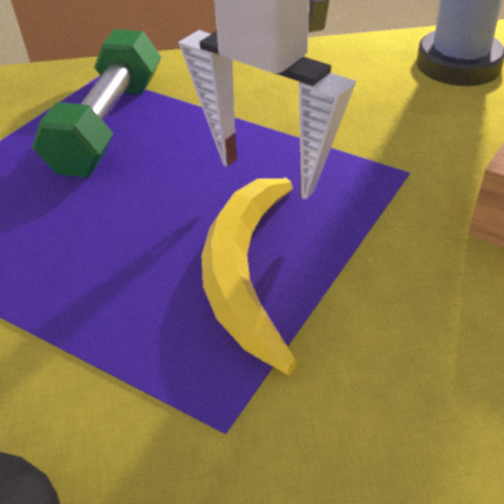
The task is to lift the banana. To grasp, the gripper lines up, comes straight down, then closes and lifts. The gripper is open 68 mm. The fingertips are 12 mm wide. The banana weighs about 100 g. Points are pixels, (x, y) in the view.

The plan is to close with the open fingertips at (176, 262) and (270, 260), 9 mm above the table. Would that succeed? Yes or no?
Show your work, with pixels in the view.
Way in: clear.
The fingers overlap it by 19 mm from their tips.
Width at the pads: 32 mm
Once gripped, the pads press on it head-on.
Weight: about 100 g
Center of mass: (240, 256), 11 mm horizontally from the middle of where it's gripped
The pads can hold that.
Answer: Yes
